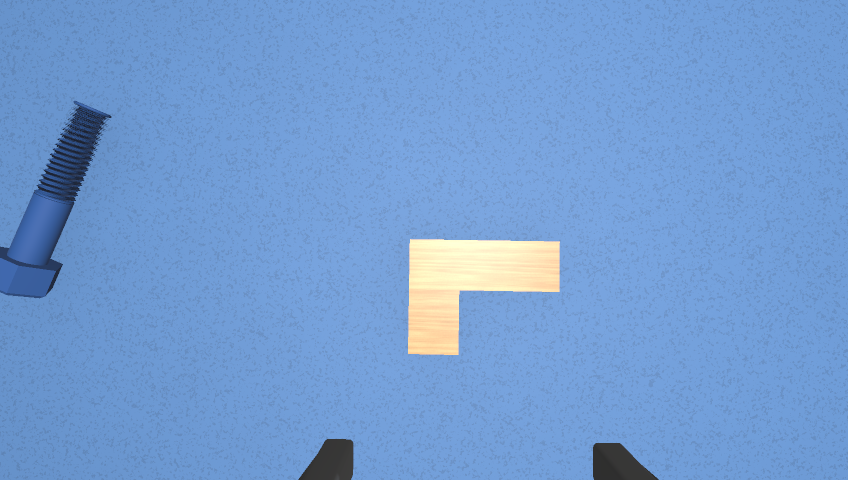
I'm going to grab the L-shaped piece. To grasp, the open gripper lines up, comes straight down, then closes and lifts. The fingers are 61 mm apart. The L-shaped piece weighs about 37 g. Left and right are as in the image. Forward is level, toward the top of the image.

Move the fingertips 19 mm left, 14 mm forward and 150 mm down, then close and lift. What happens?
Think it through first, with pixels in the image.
Open fingertips: [364, 318] and [471, 319]
Their height above the table: 12 mm
Way in: clear.
The fingers overlap it by 6 mm from their tips.
Width at the pads: 29 mm
Once gripped, the pads press on it about 5° from head-on.
Weight: about 37 g
Center of mass: [467, 281], 29 mm horizontally from the middle of where it's gripped
The pads can hold that.
Answer: It's held firmly, and lifts cleanly.
